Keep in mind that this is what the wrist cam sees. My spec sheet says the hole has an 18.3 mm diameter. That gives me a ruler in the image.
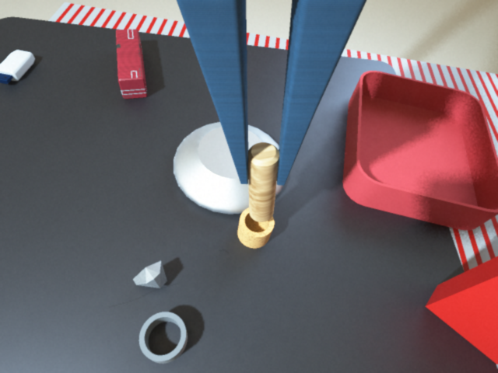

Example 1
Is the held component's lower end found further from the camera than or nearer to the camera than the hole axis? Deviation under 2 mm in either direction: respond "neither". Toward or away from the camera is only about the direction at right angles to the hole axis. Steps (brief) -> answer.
Bottom at (261, 212), hole at (257, 221)
Gap along the axis ≈ 5.1 mm
Pushed straight in, it lands at (260, 216)
Its miss has a component of 5.7 px further from the camera
Scale that way ≈ 1.19 px/mm
Offset = 5.7 / 1.19 = 4.8 mm
=> Further
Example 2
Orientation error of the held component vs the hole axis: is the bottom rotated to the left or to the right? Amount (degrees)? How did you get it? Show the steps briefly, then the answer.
Bottom at (261, 212)
50 mm back along its center line: (262, 170)
If it were straight, that would be at (273, 171)
The difference has a component of 10.0 px to the left
At about 1.69 px/mm, that's 10.0 / 1.69 = 5.9 mm
Its back end leans asin(5.9 / 50) = 7° that way, so its bottom points to the right
=> Right, 7°
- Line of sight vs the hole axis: 29°
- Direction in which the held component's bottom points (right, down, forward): [0.02, 0.54, 0.84]
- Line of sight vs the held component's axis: 30°
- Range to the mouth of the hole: 23.1 cm
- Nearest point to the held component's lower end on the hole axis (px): (258, 217)
